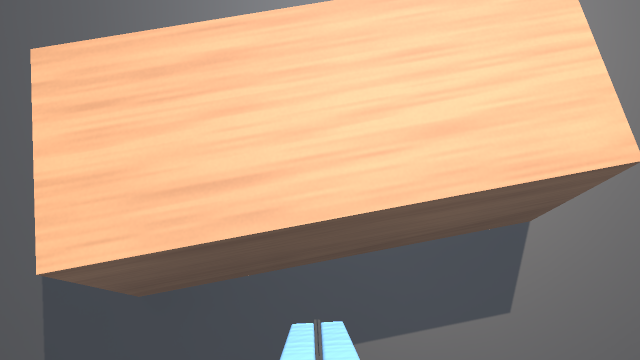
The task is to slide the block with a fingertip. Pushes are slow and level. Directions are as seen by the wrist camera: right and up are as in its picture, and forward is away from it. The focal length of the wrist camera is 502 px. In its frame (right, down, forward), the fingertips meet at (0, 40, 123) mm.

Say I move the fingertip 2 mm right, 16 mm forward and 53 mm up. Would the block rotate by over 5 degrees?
No
